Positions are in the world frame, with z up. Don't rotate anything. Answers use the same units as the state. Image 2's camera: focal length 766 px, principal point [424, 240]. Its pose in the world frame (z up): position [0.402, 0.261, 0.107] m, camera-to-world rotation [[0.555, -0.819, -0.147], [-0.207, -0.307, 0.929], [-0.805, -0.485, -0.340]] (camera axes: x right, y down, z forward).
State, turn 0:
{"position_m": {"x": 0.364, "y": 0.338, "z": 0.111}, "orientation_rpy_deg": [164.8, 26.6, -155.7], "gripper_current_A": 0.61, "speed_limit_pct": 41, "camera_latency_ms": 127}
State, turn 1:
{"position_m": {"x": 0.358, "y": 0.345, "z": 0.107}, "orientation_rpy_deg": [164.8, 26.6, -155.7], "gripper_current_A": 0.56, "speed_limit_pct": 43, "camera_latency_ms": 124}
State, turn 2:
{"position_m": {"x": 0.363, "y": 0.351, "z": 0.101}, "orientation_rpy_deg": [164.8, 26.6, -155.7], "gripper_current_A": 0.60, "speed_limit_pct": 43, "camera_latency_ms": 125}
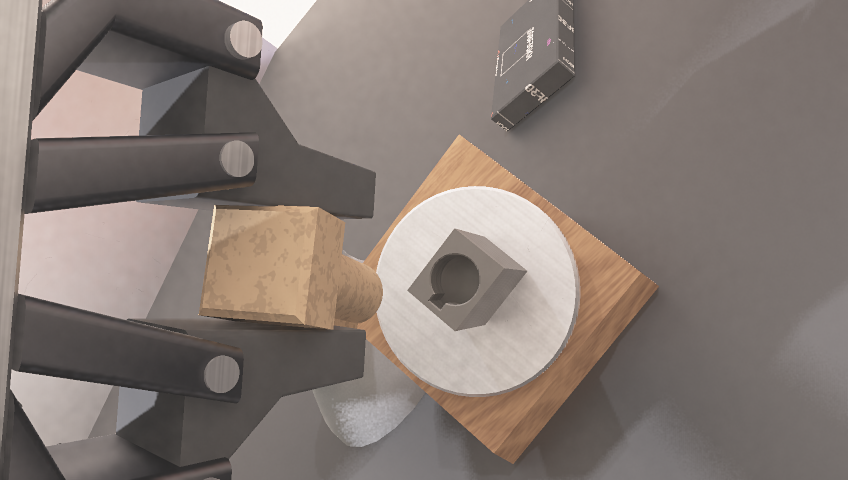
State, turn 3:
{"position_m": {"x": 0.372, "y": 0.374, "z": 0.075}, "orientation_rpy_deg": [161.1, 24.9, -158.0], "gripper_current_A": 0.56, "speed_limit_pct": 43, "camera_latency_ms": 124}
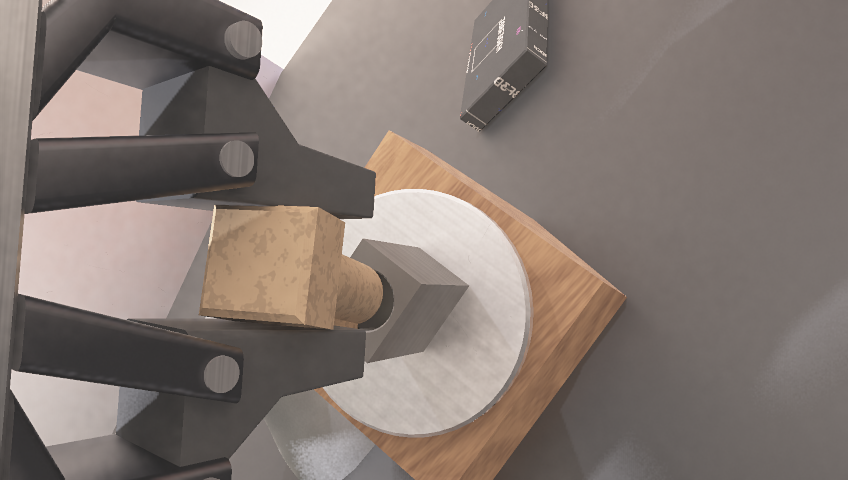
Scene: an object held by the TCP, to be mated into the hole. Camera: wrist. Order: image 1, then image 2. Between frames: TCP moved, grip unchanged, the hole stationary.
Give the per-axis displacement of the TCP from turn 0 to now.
{"x": 0.008, "y": 0.036, "z": -0.036}
